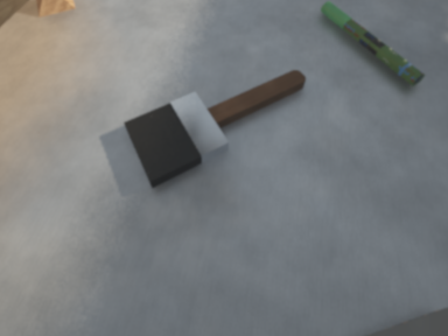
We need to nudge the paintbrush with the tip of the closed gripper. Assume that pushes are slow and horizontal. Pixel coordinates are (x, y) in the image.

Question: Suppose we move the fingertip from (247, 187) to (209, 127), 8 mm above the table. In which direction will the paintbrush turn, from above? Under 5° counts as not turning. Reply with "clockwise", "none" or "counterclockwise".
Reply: none
